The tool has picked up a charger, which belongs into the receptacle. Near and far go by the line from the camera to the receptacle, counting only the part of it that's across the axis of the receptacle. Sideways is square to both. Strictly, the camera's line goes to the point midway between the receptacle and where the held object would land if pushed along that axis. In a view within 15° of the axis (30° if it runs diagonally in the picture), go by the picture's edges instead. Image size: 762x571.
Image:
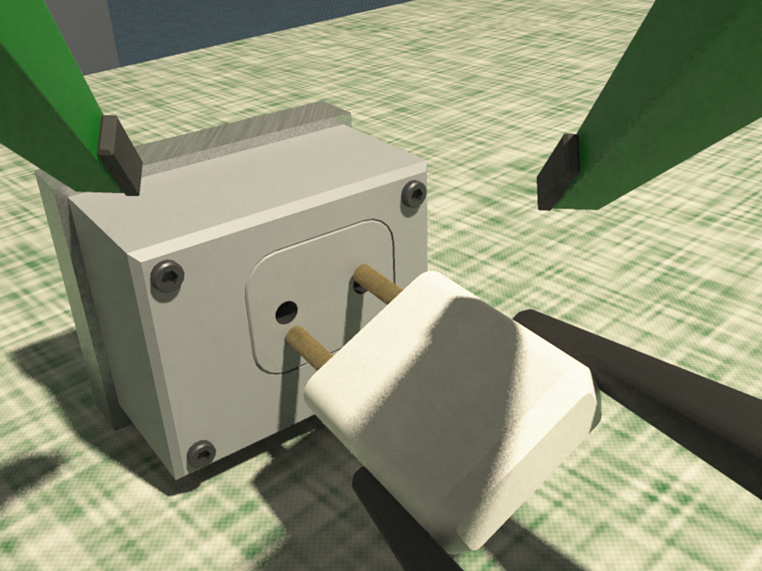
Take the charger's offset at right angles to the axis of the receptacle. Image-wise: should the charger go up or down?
Up
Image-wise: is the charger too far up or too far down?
Too far down
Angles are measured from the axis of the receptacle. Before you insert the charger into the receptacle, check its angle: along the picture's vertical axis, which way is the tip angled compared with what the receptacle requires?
Up
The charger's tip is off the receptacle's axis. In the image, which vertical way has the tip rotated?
Up
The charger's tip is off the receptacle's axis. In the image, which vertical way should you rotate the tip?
Down
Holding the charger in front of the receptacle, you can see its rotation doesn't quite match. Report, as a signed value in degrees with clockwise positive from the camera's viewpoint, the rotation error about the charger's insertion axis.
-28 degrees
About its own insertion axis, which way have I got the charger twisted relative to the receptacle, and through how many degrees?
Counterclockwise, through 28 degrees.
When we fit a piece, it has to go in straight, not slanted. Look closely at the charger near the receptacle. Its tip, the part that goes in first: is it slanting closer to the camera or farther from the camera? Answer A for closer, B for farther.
B
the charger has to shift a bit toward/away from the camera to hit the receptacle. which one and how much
toward, 0.8 mm
